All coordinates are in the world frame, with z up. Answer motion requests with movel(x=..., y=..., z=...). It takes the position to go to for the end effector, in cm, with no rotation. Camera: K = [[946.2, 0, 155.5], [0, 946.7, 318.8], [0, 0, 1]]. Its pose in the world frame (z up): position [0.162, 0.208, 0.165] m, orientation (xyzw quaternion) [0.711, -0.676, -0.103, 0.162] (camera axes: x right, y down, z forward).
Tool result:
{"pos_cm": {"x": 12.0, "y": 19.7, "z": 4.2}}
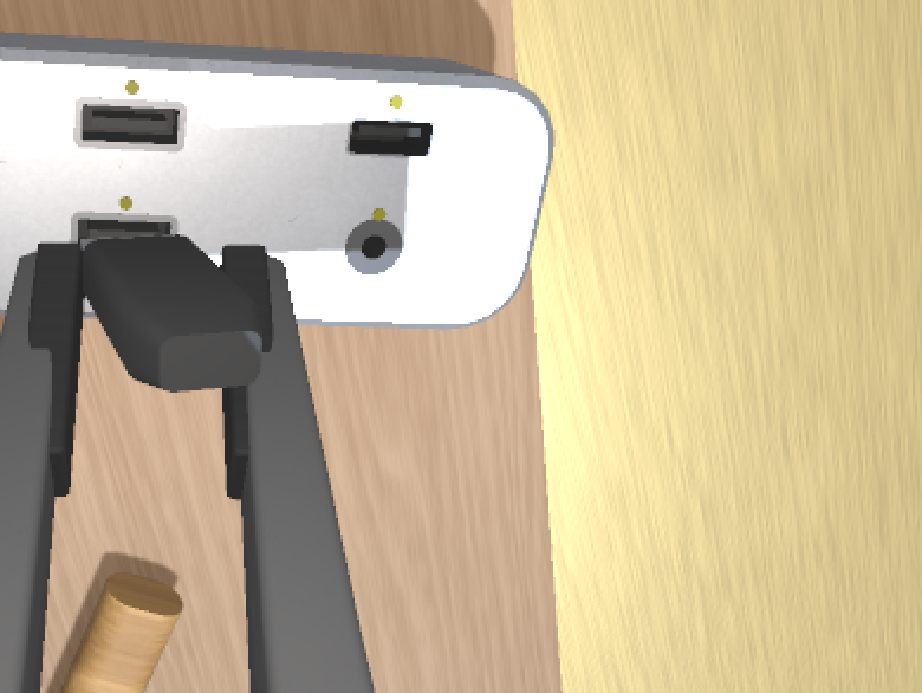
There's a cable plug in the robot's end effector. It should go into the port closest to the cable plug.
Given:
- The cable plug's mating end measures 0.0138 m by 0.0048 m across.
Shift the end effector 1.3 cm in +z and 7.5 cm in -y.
movel(x=12.0, y=12.2, z=5.5)
